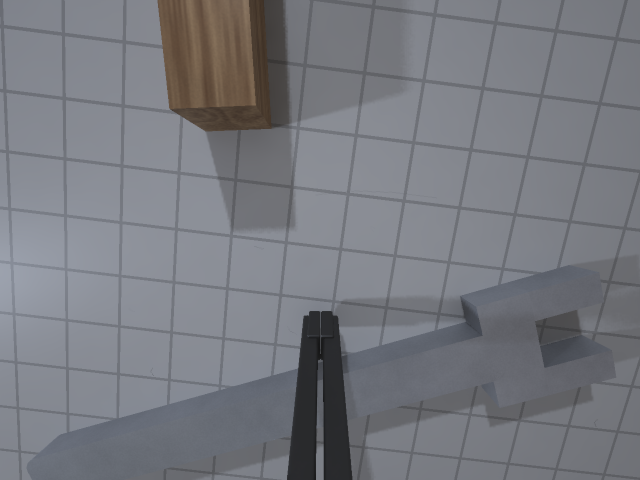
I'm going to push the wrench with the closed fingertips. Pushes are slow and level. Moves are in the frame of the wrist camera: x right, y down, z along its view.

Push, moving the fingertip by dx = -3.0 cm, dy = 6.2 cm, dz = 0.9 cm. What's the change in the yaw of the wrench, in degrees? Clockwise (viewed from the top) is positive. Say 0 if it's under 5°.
-13

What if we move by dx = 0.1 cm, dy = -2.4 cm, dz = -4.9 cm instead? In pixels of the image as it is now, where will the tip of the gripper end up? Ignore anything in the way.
(323, 295)

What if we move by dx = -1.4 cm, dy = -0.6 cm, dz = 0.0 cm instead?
(293, 310)

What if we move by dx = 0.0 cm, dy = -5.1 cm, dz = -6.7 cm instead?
(321, 193)

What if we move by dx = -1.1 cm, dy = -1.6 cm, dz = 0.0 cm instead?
(297, 289)
